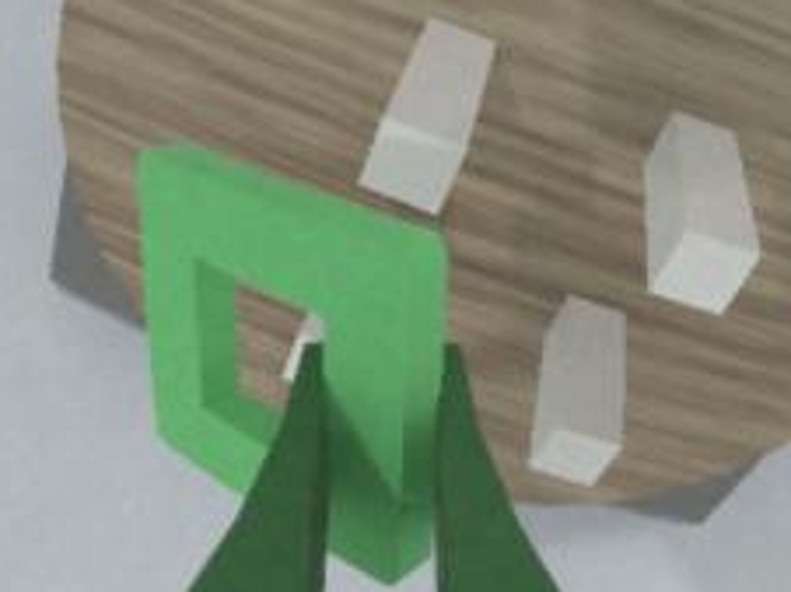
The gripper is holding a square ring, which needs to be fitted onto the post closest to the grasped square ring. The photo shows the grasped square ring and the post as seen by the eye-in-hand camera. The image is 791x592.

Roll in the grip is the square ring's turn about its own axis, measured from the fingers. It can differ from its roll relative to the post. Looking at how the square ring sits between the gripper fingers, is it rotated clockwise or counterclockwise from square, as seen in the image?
Clockwise
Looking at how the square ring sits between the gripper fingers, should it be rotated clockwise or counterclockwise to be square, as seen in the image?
Counterclockwise
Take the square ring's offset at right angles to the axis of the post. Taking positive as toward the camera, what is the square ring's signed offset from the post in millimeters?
+2.7 mm
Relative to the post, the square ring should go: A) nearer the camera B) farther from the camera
B
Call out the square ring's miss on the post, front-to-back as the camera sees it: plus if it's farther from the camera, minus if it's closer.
-2.7 mm
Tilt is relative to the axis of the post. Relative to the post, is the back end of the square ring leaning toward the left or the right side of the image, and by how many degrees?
Toward the left side, 31 degrees
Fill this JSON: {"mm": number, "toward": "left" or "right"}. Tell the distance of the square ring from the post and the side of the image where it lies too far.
{"mm": 3.5, "toward": "left"}
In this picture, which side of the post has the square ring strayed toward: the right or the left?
It has strayed toward the left.
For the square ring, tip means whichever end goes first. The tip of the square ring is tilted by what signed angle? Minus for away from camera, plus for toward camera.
-3°
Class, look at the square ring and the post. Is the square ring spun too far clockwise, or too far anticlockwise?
anticlockwise
